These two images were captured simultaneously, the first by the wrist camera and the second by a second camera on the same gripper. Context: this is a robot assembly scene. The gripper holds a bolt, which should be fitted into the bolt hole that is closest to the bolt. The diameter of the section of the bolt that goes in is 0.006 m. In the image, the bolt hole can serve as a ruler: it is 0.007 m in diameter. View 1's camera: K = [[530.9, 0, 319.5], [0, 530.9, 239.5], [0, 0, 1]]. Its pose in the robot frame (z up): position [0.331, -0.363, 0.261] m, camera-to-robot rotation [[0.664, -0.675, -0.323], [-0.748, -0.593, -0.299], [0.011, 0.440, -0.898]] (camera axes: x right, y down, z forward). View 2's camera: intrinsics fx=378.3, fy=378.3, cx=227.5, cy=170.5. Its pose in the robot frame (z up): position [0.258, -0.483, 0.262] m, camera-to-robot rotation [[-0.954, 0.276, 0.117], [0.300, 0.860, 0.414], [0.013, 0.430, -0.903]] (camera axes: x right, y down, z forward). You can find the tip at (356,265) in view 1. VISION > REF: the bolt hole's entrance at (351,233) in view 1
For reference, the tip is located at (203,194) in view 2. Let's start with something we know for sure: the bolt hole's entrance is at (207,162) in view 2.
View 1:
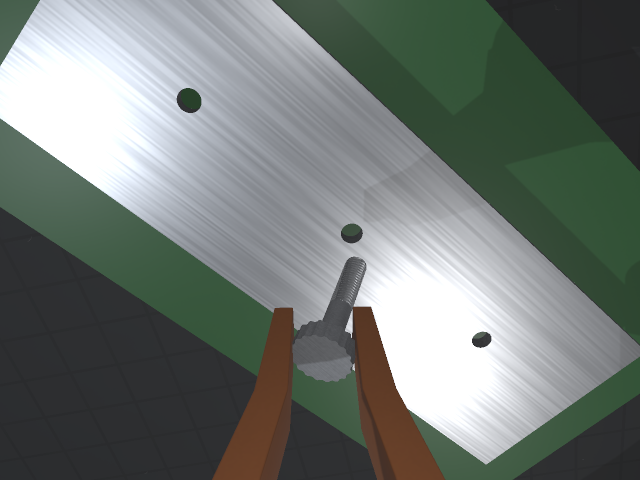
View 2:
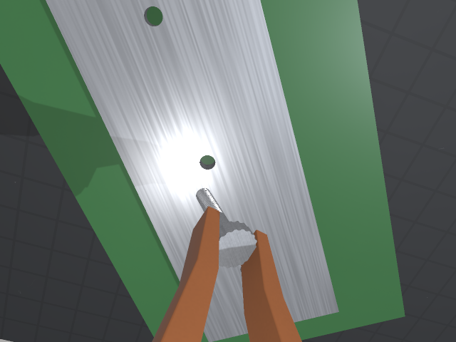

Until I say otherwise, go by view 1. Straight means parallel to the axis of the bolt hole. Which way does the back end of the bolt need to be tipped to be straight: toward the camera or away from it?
The back end needs to be tipped toward the camera.
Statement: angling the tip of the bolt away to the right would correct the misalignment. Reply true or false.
false
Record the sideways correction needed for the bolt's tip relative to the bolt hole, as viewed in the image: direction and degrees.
Left, 18°
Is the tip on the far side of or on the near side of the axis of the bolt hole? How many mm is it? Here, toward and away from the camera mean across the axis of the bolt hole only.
Near side, 2.4 mm
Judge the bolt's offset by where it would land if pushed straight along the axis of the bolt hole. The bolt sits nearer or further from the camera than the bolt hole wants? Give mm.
Nearer, 2.4 mm.
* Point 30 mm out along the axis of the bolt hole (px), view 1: (359,282)
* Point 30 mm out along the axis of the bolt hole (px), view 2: (204,195)
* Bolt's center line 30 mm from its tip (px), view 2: (229,239)
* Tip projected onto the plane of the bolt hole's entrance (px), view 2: (205,167)
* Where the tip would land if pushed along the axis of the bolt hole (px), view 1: (350,226)
